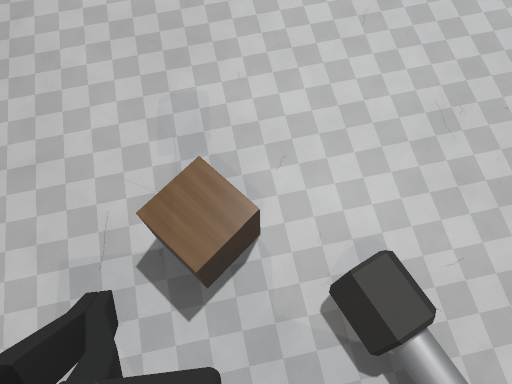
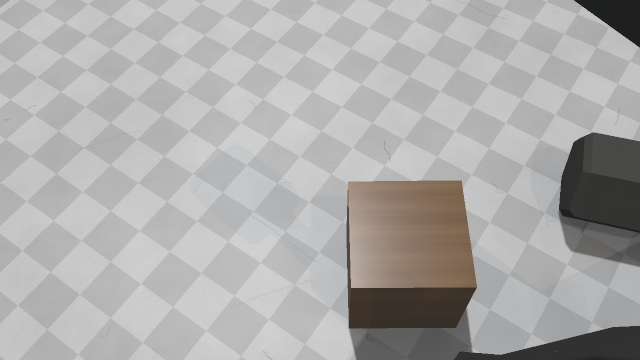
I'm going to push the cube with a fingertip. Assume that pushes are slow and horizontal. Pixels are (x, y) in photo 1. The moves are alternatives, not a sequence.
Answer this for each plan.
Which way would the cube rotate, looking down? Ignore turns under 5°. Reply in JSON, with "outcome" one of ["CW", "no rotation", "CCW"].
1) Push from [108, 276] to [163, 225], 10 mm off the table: {"outcome": "CW"}
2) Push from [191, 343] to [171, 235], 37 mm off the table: {"outcome": "CW"}
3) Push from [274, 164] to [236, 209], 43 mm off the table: {"outcome": "CW"}
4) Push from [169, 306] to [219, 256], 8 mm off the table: {"outcome": "CCW"}
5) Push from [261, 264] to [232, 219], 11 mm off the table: {"outcome": "CCW"}
